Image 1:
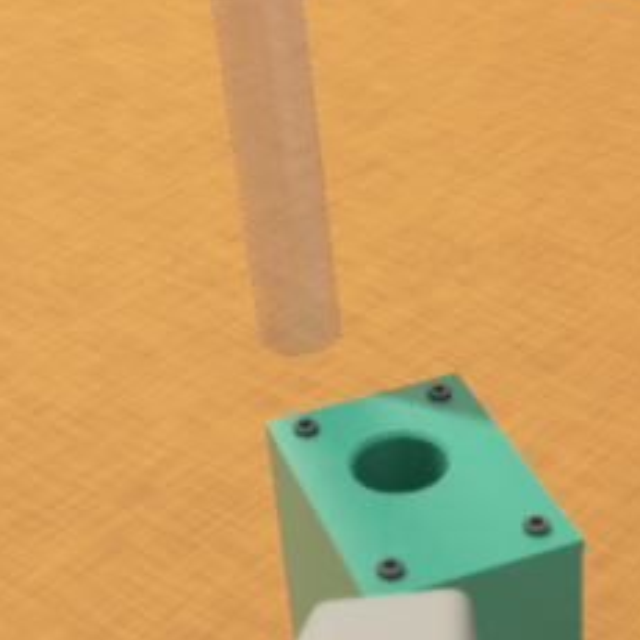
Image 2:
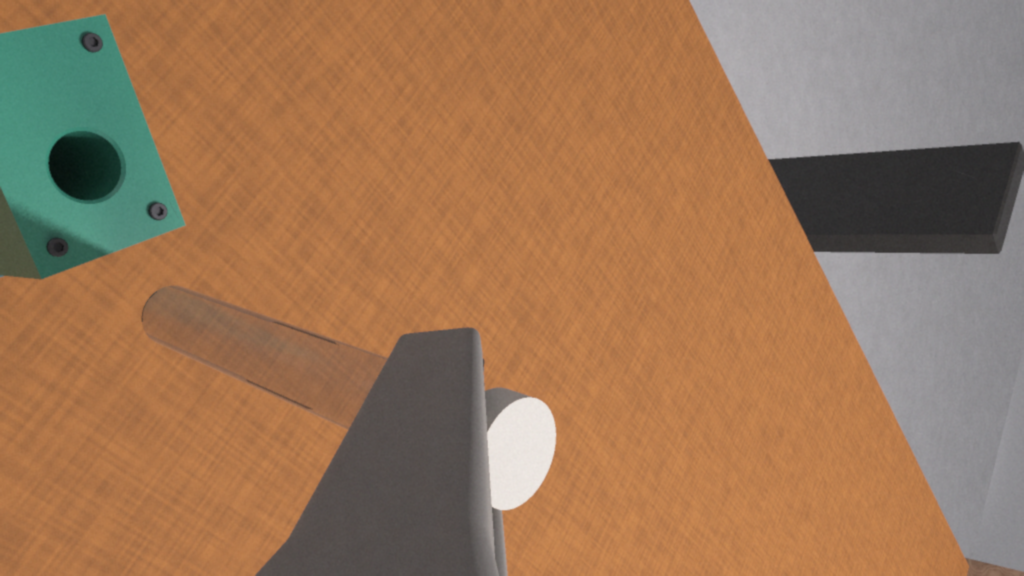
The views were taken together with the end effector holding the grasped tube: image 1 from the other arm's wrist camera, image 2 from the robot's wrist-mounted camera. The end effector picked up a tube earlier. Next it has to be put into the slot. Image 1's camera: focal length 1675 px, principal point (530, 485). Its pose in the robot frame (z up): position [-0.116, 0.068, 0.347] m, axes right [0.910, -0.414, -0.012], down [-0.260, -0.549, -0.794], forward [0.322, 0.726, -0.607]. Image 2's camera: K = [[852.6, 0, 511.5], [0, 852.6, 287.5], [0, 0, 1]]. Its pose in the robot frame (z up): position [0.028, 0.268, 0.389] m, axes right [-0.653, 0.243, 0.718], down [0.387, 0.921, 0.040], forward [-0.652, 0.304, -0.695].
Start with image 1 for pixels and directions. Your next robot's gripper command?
Tilt the tube's back end 7° to the near side, pivoting on its tip. Move the tube 14.8 mm right and 36.0 mm to the near side. Then push it straight in.
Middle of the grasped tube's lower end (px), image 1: (301, 339)
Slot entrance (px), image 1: (400, 461)
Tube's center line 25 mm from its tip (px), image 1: (283, 206)
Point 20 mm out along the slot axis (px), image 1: (392, 358)
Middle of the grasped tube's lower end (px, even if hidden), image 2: (169, 314)
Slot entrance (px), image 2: (87, 165)
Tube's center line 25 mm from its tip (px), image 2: (222, 335)
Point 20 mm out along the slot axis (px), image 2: (122, 159)
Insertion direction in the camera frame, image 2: [-0.72, -0.04, 0.70]
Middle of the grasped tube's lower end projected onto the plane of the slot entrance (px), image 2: (165, 314)
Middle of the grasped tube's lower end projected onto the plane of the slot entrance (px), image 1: (302, 350)
